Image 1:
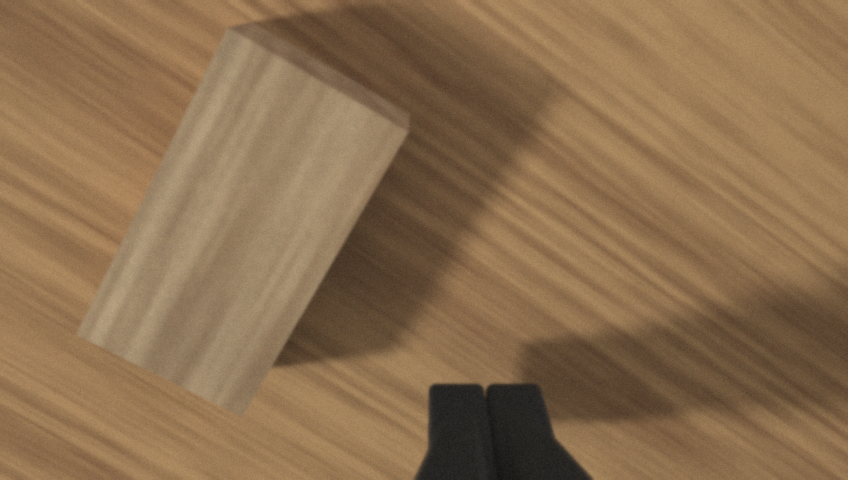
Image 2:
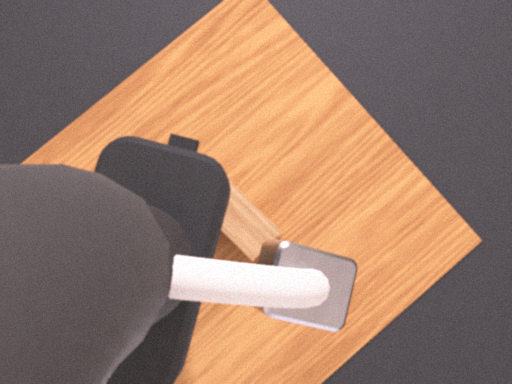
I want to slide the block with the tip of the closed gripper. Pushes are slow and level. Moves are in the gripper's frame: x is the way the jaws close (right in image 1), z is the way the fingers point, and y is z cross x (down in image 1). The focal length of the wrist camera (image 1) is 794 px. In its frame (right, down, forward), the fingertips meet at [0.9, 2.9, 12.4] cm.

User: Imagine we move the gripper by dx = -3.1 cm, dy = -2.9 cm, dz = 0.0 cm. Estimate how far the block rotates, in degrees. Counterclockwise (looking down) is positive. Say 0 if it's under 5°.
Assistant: 0

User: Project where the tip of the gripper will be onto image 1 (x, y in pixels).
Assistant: [277, 246]

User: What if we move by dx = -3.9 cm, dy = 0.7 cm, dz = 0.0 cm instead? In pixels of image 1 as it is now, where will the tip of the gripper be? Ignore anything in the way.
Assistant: [236, 462]
